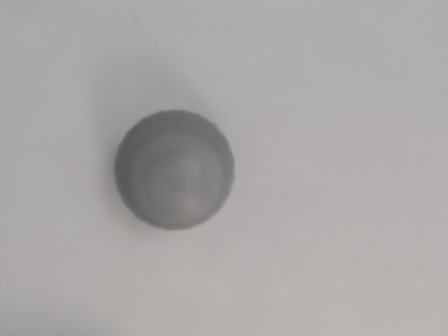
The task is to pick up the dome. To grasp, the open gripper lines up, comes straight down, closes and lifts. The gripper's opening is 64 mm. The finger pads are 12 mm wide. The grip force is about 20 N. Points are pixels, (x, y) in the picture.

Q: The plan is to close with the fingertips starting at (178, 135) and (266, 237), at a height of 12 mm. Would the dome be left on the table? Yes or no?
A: Yes
